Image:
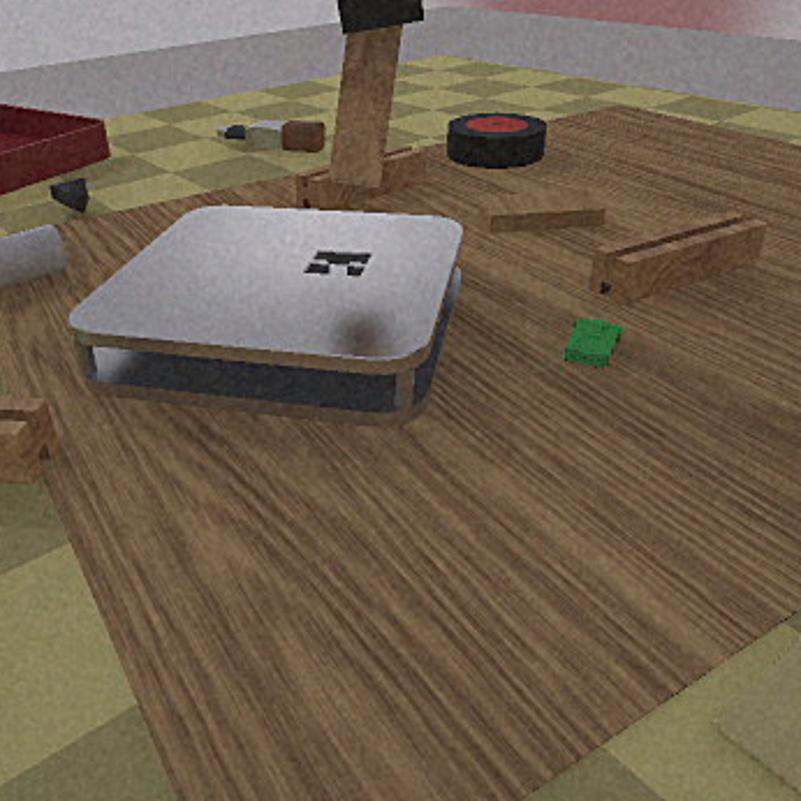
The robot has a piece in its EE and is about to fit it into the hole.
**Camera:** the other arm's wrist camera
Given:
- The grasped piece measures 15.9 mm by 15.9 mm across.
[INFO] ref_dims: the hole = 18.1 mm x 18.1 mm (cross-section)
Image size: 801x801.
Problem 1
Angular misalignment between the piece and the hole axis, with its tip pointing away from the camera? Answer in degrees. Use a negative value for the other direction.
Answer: -24

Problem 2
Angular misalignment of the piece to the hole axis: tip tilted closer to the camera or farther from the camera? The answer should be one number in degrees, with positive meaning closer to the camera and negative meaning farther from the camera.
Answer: 24

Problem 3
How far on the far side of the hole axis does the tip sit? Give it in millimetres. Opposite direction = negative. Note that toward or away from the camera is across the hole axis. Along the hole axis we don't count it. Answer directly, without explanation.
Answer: 0.8

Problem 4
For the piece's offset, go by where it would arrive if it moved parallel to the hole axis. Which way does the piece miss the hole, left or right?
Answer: right

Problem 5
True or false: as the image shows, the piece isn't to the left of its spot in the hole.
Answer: True

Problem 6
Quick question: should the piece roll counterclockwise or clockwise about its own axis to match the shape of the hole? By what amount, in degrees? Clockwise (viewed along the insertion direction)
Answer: 12 deg clockwise

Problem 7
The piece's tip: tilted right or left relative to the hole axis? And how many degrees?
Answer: 10 deg left

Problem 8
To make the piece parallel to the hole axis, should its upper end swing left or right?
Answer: Left
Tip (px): (354, 181)
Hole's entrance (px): (338, 262)
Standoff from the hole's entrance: 26.5 mm
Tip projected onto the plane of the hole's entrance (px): (356, 260)
